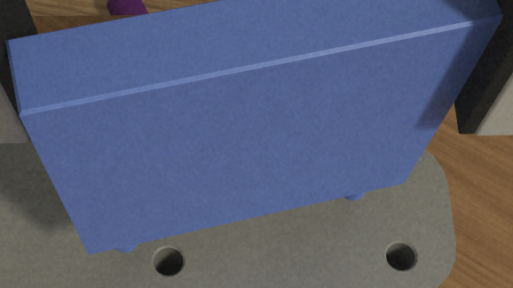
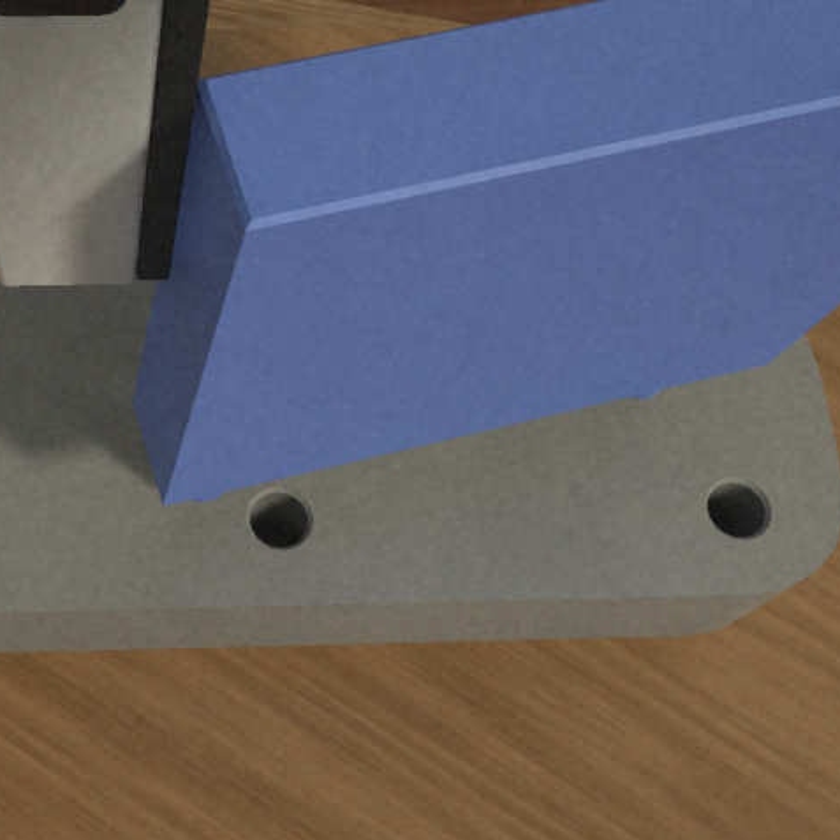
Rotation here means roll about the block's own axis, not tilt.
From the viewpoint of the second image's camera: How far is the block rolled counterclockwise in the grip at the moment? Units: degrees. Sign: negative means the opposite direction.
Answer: 13
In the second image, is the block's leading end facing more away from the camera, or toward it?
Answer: away
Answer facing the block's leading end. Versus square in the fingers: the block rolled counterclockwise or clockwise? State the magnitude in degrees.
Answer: 13 deg clockwise
